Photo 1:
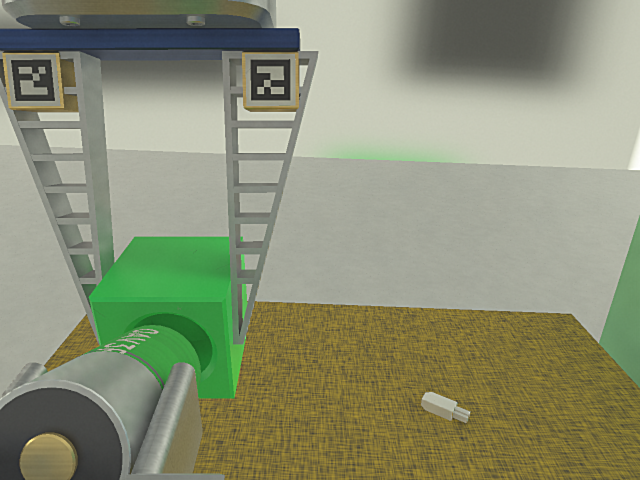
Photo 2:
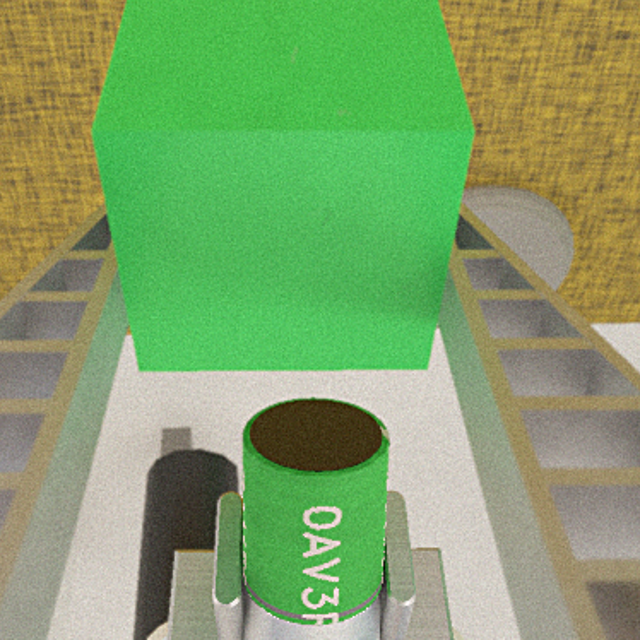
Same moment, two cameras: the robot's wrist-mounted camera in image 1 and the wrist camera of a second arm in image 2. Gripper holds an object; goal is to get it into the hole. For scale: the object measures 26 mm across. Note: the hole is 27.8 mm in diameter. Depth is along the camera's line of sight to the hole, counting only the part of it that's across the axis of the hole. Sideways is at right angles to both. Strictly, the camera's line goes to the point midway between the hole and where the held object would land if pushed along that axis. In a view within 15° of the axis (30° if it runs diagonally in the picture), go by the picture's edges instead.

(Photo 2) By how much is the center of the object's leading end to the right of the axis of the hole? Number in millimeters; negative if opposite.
5
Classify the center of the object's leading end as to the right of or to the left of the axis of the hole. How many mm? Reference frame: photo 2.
Right, 5 mm
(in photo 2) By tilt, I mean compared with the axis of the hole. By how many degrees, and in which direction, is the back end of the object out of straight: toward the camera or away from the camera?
26°, toward the camera
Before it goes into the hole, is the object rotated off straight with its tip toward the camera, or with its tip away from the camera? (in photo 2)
It's rotated with its tip away from the camera.
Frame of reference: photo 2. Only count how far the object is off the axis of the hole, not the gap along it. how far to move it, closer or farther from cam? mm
farther, 14 mm
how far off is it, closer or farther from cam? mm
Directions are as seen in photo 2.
closer, 14 mm
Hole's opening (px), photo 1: (169, 352)
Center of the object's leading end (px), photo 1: (152, 373)
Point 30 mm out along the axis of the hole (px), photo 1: (140, 423)
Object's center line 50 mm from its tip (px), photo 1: (50, 459)
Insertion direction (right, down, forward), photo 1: [0.00, -0.43, 0.90]
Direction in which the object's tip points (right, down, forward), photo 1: [0.01, 0.01, 1.00]
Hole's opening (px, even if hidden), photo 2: (292, 274)
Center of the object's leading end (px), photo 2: (315, 432)
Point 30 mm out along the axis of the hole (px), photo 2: (291, 382)
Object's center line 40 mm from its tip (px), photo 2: (311, 616)
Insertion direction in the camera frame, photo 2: [0.01, -0.73, -0.69]
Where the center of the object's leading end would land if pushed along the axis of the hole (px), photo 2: (320, 339)
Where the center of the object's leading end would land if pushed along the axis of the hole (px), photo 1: (176, 317)
